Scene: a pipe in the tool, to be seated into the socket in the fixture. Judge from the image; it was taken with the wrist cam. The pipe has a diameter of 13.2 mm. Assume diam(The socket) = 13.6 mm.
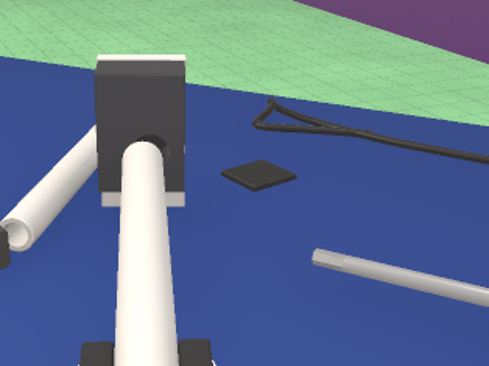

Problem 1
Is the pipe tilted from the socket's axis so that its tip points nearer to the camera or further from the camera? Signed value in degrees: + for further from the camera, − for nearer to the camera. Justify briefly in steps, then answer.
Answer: Tip at (142, 159)
50 mm back along its center line: (143, 231)
If it were straight, that would be at (137, 226)
The difference has a component of 4.3 px further from the camera
At about 3.29 px/mm, that's 4.3 / 3.29 = 1.3 mm
Its tail end leans asin(1.3 / 50) = 1° that way, so its tip points nearer to the camera
=> -1
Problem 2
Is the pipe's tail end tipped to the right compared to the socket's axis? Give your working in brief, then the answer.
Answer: Tip at (142, 159)
50 mm back along its center line: (143, 231)
If it were straight, that would be at (137, 226)
The difference has a component of 6.7 px to the right
At about 3.68 px/mm, that's 6.7 / 3.68 = 1.8 mm
Its tail end leans asin(1.8 / 50) = 2° that way, so its tip points to the left
=> yes
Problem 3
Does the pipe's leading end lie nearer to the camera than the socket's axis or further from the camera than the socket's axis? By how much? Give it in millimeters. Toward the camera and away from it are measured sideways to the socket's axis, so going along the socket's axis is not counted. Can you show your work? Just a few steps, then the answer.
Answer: Tip at (142, 159), socket at (150, 152)
Gap along the axis ≈ 15.8 mm
Pushed straight in, it lands at (143, 143)
Its miss has a component of 8.6 px nearer to the camera
Scale that way ≈ 2.68 px/mm
Offset = 8.6 / 2.68 = 3.2 mm
=> 3.2 mm nearer
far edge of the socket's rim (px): (149, 170)
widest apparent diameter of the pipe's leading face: 40 px
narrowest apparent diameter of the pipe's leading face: 37 px
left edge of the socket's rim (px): (130, 151)
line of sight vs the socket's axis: 21°
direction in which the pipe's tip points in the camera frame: [-0.06, -0.44, 0.89]
